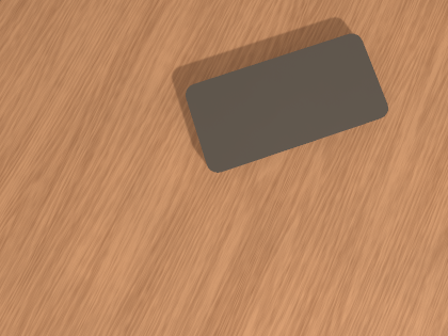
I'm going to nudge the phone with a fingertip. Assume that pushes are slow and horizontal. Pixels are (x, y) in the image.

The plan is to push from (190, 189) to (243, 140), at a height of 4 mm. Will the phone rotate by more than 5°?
No
